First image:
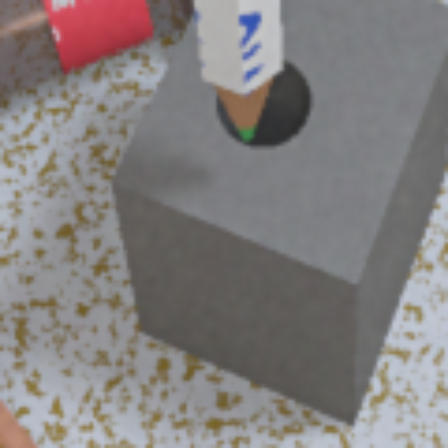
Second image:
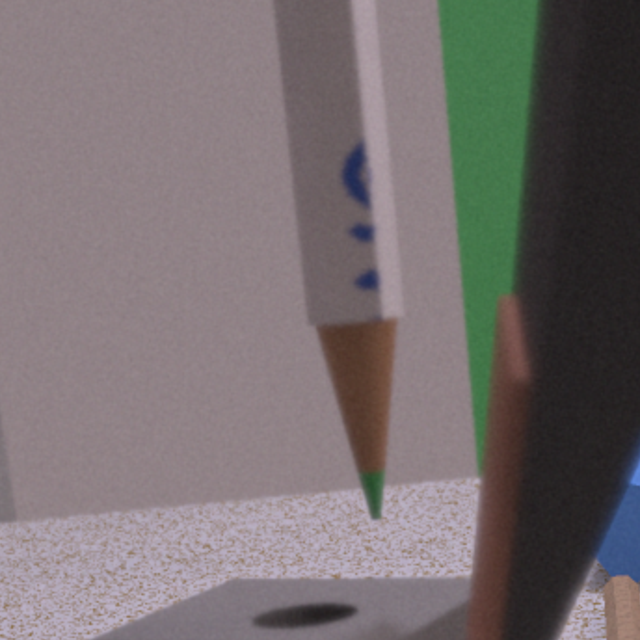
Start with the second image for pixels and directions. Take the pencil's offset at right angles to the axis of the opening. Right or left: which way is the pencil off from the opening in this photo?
It's off to the right.
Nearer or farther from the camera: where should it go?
farther
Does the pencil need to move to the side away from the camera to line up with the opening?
Yes
